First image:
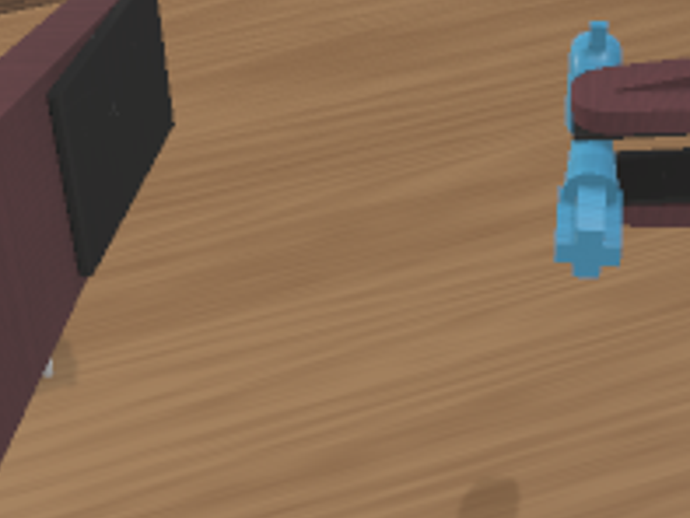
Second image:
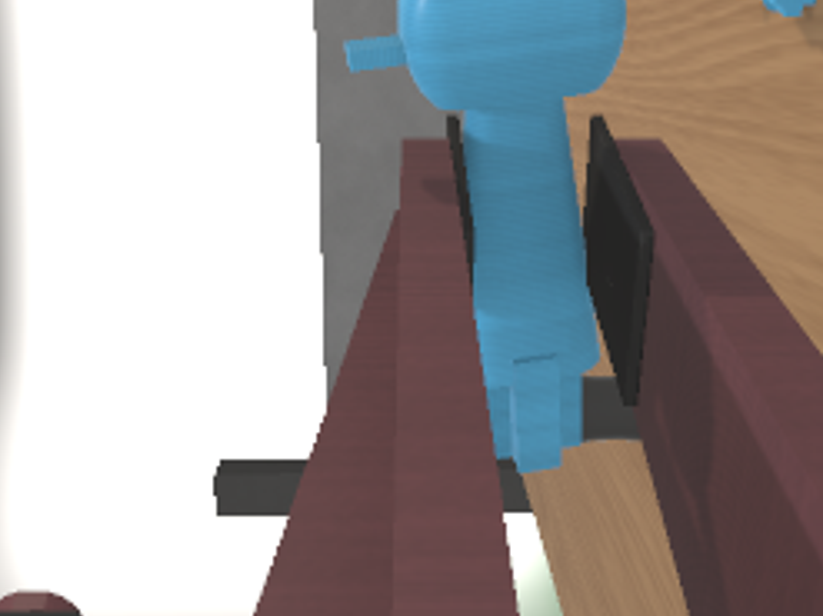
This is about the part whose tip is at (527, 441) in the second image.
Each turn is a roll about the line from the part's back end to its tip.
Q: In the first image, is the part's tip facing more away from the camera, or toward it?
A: toward
